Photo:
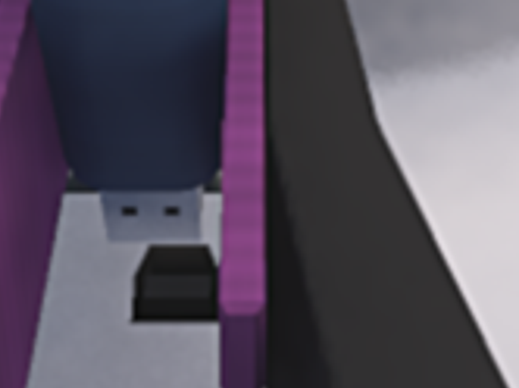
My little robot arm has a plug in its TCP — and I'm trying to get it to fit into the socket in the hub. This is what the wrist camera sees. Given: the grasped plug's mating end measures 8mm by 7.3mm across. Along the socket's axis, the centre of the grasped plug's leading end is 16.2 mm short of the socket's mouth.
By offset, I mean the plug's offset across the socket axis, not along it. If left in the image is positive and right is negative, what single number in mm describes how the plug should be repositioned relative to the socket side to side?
-1.0 mm
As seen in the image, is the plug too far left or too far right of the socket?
Too far left
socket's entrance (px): x=177, y=283
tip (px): x=157, y=203
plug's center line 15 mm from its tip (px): x=146, y=111
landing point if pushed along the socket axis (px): x=166, y=285
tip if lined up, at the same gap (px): x=168, y=201
